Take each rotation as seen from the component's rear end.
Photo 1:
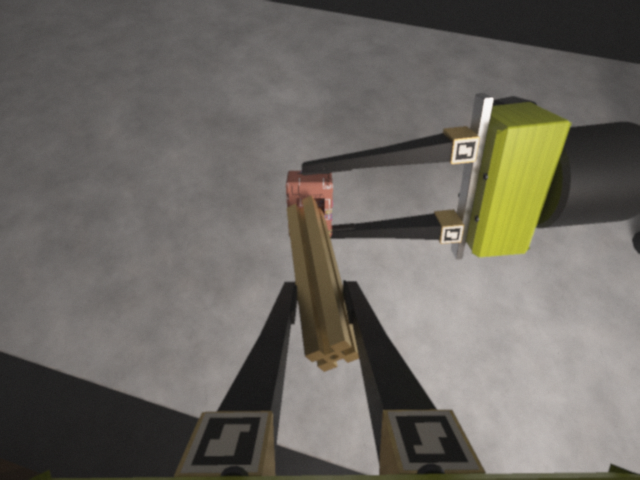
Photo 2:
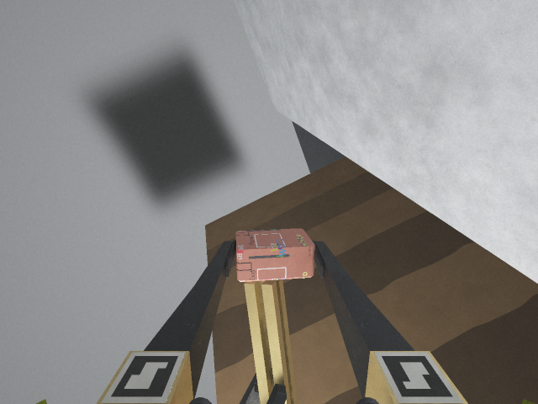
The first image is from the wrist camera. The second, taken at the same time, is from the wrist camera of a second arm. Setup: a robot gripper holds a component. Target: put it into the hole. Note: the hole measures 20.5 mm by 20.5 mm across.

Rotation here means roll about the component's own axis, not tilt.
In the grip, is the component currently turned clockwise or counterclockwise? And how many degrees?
counterclockwise, 27°
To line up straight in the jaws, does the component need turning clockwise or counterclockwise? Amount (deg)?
clockwise, 27°
